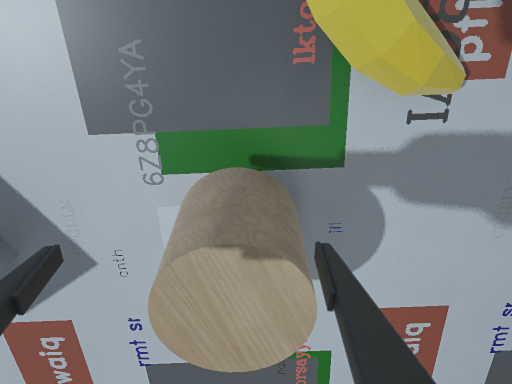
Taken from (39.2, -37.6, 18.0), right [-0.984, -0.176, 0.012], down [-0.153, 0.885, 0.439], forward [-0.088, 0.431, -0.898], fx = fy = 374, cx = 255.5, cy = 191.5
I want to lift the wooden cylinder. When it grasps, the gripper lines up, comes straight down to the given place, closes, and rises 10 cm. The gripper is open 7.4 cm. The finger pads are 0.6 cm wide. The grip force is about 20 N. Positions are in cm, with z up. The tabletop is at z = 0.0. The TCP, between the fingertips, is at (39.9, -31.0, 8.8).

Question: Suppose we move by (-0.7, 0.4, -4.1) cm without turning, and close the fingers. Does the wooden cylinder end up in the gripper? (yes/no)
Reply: no

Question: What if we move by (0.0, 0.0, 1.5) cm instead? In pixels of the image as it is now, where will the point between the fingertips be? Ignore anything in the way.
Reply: (179, 285)

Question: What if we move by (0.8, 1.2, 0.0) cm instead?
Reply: (158, 280)

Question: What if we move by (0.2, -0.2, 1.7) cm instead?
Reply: (172, 283)

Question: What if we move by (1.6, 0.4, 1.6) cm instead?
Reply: (116, 294)

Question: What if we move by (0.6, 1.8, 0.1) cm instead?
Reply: (164, 298)

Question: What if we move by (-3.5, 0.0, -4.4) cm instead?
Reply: (289, 200)

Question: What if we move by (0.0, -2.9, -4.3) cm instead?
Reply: (214, 117)
